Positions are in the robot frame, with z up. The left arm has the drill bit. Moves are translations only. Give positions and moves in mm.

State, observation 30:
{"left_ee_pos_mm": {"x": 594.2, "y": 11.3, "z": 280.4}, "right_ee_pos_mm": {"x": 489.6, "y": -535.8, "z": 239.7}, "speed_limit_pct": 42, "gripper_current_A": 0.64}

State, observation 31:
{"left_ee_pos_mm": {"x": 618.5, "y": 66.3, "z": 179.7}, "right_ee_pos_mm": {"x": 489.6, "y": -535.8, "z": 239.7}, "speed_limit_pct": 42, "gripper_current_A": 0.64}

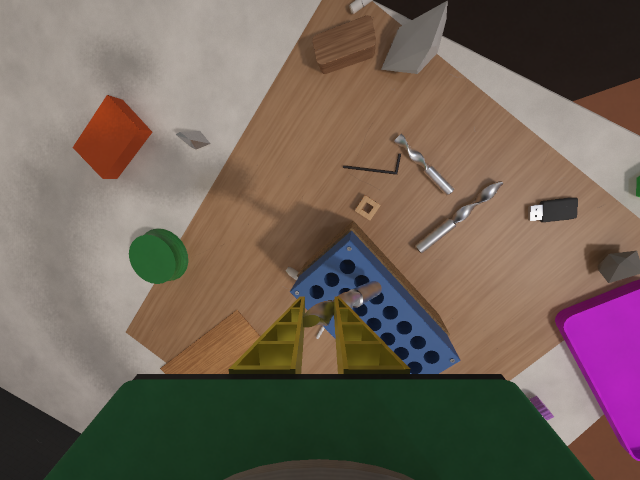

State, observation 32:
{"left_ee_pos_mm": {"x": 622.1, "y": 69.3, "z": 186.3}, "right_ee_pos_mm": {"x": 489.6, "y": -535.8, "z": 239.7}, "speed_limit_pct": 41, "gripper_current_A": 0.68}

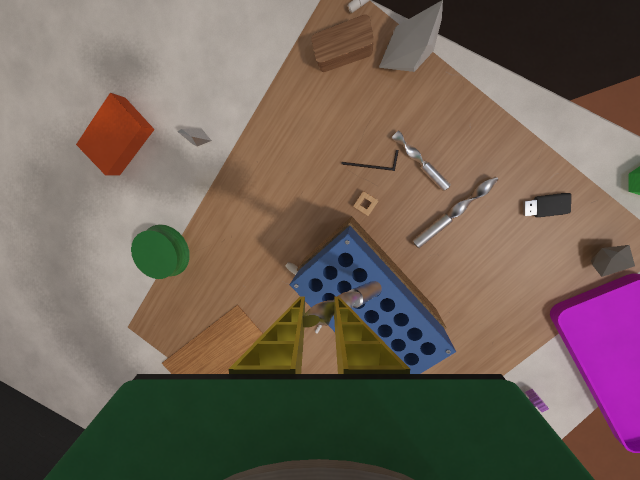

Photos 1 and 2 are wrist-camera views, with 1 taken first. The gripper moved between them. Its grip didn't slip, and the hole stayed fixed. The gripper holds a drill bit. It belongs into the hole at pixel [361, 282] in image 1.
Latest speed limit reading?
41%
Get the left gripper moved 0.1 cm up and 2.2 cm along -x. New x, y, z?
{"x": 600.1, "y": 69.3, "z": 187.3}
